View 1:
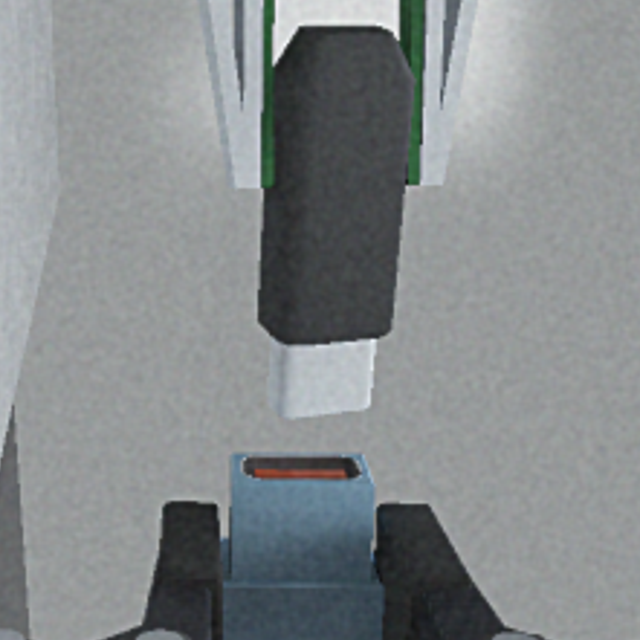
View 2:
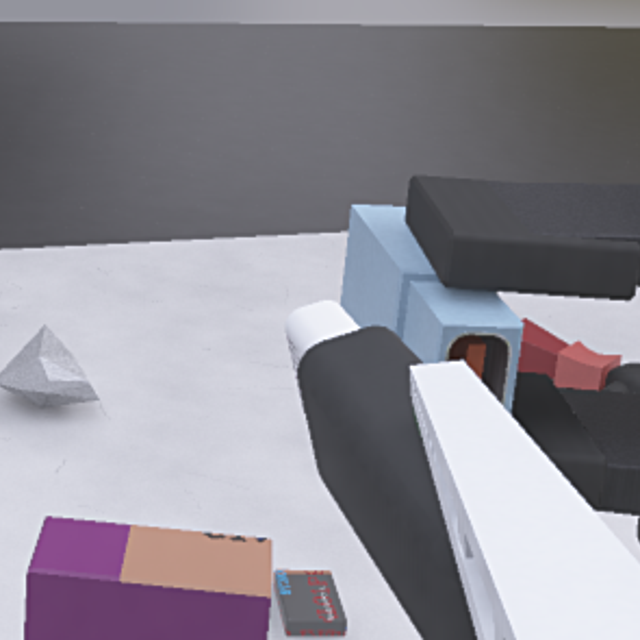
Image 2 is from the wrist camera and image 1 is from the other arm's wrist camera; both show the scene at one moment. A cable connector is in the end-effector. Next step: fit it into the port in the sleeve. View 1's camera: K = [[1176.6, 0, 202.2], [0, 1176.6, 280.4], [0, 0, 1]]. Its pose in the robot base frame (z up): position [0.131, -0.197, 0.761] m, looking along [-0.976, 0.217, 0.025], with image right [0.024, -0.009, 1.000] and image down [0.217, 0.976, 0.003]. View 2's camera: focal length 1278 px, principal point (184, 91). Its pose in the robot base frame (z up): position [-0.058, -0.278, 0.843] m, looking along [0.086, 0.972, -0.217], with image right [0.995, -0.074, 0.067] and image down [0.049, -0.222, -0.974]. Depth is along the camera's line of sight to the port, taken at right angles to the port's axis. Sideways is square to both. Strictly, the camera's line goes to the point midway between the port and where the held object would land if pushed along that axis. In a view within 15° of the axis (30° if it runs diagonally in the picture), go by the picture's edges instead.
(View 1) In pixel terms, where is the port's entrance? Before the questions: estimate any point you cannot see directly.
(300, 467)
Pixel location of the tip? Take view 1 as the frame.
(318, 404)
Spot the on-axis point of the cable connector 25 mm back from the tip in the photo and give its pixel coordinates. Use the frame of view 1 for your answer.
(330, 237)
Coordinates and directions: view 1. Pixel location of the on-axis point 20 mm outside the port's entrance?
(306, 315)
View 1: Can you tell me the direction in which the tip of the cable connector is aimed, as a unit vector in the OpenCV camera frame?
[-0.03, 0.94, 0.35]
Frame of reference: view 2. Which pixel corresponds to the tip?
(322, 360)
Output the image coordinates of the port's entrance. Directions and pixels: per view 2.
(473, 393)
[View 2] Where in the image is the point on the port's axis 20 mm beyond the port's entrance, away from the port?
(535, 480)
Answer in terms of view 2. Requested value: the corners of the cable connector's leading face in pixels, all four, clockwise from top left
(280, 312), (339, 294), (362, 406), (305, 424)
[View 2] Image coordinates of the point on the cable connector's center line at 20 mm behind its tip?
(386, 443)
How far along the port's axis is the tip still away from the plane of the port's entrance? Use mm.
2 mm
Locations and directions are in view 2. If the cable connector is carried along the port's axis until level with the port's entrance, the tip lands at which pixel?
(319, 354)
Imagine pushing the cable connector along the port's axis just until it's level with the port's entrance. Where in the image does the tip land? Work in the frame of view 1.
(318, 414)
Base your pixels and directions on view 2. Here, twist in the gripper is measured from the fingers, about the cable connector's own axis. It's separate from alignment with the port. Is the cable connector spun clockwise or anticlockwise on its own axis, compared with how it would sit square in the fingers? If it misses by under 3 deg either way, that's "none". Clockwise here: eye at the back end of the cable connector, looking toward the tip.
anticlockwise
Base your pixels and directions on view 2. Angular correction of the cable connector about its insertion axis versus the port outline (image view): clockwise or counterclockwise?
clockwise
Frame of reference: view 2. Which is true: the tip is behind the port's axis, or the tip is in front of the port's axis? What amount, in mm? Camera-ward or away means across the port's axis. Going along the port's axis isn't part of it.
14 mm in front
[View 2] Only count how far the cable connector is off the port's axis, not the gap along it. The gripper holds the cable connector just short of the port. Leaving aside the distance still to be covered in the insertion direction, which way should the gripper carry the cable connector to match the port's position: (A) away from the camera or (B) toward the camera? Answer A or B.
A
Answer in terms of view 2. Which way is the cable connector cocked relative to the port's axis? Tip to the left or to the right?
left
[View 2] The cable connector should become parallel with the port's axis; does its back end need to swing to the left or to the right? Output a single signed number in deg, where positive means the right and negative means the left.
-6
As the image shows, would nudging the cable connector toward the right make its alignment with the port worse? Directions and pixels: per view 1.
Yes
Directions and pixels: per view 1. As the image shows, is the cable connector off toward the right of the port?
Yes
